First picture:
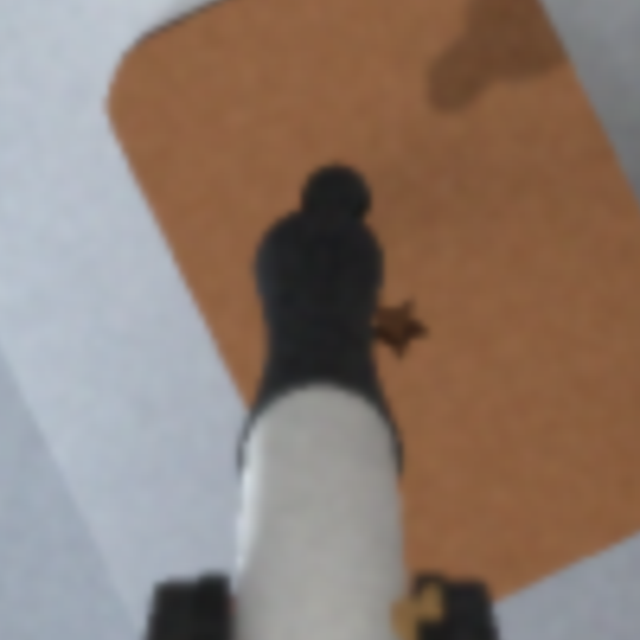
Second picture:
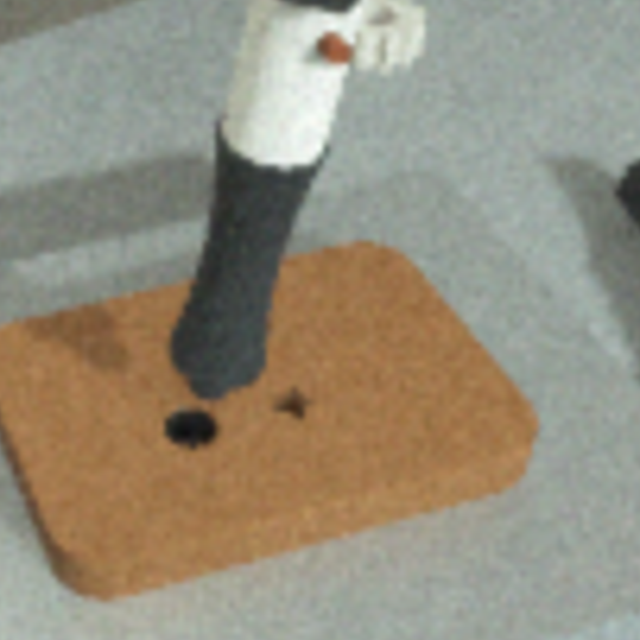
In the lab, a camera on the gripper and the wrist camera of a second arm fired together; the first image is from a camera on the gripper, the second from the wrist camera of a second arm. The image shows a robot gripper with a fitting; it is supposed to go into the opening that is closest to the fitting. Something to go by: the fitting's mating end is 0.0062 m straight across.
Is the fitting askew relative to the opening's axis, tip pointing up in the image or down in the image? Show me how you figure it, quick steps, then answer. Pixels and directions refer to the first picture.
Tip at [319, 245]
50 mm back along its center line: [320, 515]
If it were straight, that would be at [332, 429]
The difference has a component of 88.1 px down in the image
At about 13.72 px/mm, that's 88.1 / 13.72 = 6.4 mm
Its back end leans asin(6.4 / 50) = 7° that way, so its tip points up in the image
Answer: up
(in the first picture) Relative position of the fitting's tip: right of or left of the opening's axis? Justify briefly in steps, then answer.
Tip at [319, 245], opening at [335, 200]
Gap along the axis ≈ 10.7 mm
Pushed straight in, it lands at [317, 218]
Its miss has a component of 18.6 px left
Scale that way ≈ 9.27 px/mm
Offset = 18.6 / 9.27 = 2.0 mm
Answer: left
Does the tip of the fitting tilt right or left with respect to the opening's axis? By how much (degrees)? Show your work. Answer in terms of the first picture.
Tip at [319, 245]
50 mm back along its center line: [320, 515]
If it were straight, that would be at [332, 429]
The difference has a component of 11.6 px left
At about 13.68 px/mm, that's 11.6 / 13.68 = 0.8 mm
Its back end leans asin(0.8 / 50) = 1° that way, so its tip points right
Answer: right, 1°
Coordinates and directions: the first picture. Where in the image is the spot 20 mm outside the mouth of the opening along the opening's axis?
[341, 250]
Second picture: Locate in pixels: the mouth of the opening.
[190, 427]
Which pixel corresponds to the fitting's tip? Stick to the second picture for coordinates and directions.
[208, 385]
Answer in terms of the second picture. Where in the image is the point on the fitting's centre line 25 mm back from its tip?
[244, 245]
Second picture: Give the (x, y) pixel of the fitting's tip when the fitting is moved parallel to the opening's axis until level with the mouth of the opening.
[204, 439]
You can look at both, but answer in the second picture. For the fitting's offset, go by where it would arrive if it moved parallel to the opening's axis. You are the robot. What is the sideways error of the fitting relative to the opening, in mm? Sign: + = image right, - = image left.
+2.0 mm
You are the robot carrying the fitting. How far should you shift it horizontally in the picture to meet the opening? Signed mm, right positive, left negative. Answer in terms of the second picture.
-2.0 mm
